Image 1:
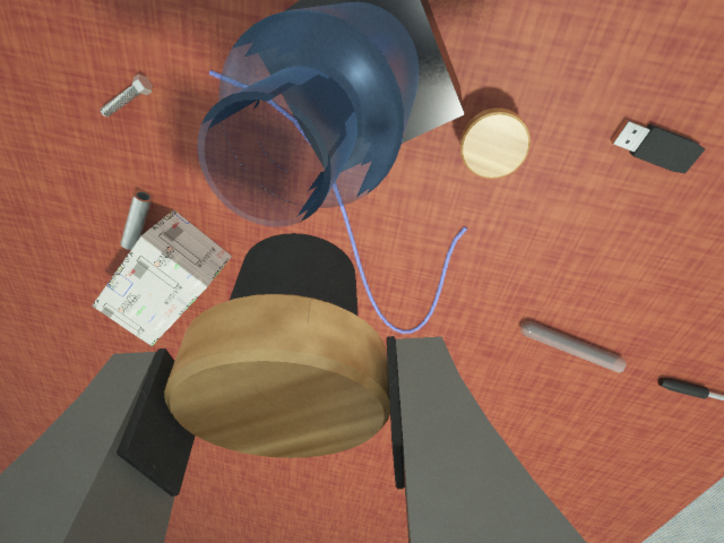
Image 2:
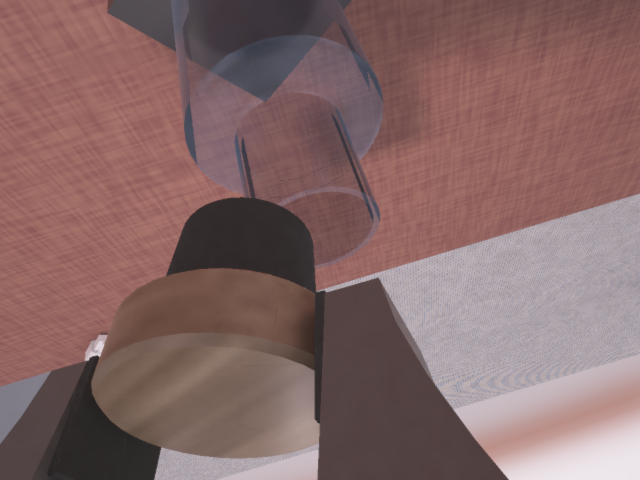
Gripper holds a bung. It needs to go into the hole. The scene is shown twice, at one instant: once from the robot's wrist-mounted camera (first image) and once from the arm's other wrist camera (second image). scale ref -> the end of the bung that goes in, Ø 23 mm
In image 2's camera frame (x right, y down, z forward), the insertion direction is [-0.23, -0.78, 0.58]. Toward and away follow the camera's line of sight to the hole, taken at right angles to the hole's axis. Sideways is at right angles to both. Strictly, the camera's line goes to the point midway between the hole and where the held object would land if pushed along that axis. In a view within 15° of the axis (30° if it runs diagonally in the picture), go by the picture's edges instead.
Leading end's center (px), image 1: (299, 276)
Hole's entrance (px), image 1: (263, 165)
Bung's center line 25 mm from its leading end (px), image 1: (282, 396)
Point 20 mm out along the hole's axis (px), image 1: (216, 210)
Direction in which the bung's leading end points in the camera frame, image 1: [0.00, -0.71, 0.70]
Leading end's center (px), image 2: (248, 247)
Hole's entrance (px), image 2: (317, 232)
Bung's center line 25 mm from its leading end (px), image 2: (228, 387)
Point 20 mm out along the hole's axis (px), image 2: (342, 317)
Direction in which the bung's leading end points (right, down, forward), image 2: [0.00, -0.71, 0.70]
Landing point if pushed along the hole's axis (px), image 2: (239, 199)
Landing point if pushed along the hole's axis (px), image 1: (313, 248)

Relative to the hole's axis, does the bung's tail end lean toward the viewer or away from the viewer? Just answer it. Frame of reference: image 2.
Toward

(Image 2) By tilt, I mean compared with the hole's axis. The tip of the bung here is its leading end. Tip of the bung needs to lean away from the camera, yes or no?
No

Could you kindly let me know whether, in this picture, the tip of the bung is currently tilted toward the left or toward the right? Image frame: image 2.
The tip is tilted toward the right.

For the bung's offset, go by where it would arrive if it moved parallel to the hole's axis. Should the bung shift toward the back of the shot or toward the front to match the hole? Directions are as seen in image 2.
Toward the back

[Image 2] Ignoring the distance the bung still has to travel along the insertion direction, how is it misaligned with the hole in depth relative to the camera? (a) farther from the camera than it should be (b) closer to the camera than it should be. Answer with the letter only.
b

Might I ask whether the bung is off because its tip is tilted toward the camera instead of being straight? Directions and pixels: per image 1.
Yes

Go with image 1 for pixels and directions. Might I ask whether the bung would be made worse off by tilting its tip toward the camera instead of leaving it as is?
Yes
